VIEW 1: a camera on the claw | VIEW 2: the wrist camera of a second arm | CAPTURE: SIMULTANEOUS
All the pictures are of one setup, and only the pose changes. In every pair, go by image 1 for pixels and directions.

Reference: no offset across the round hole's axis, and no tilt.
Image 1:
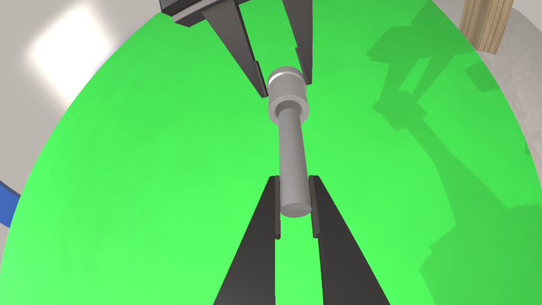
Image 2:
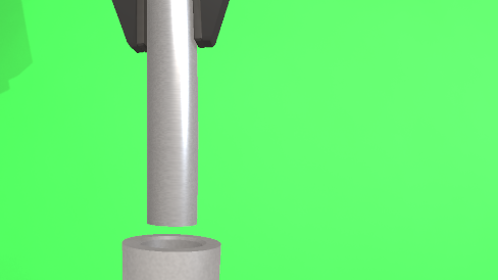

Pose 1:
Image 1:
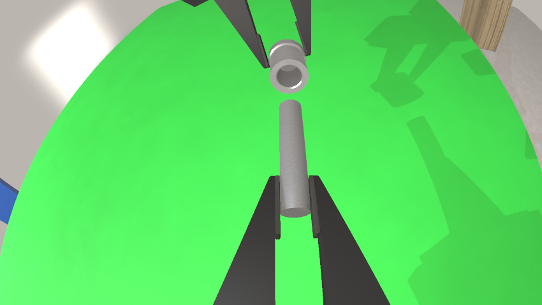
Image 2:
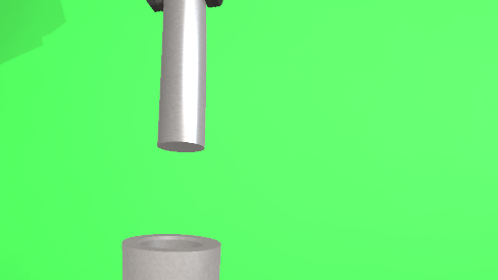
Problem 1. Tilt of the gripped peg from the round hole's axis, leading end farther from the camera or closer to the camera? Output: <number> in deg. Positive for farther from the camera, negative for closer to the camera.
-8
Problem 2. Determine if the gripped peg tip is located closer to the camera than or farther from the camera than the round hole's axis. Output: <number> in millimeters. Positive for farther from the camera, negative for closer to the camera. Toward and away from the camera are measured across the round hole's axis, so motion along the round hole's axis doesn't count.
6
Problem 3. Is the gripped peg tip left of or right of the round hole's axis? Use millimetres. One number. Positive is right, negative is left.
-1
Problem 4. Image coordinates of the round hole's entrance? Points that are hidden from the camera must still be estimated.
(289, 77)

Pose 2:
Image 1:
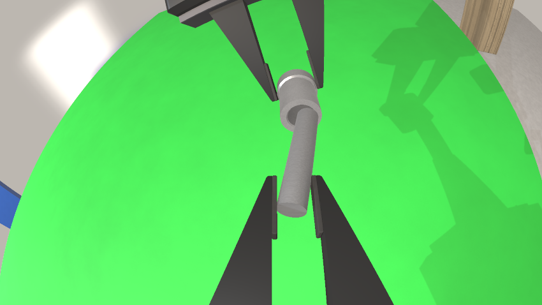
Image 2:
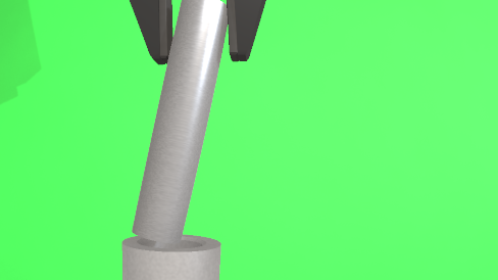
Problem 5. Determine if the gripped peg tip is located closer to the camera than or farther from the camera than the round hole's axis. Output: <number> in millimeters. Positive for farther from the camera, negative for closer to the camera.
-1
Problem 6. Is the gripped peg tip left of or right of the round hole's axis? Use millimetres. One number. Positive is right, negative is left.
4
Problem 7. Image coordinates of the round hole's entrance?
(301, 117)
